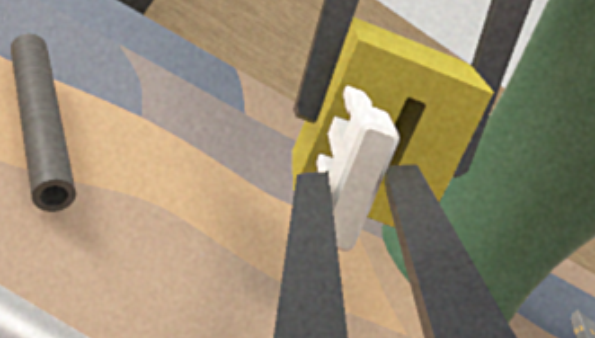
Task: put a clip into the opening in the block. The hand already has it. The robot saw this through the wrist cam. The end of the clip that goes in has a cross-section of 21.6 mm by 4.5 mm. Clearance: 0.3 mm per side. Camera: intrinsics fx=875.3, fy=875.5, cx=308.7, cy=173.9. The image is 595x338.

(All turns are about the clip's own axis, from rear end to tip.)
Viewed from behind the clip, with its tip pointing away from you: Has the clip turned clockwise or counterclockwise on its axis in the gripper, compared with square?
clockwise
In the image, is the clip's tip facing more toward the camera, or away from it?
away
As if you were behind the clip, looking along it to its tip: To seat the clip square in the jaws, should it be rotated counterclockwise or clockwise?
counterclockwise
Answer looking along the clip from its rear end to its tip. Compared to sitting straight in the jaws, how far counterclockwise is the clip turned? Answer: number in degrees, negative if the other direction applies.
-25
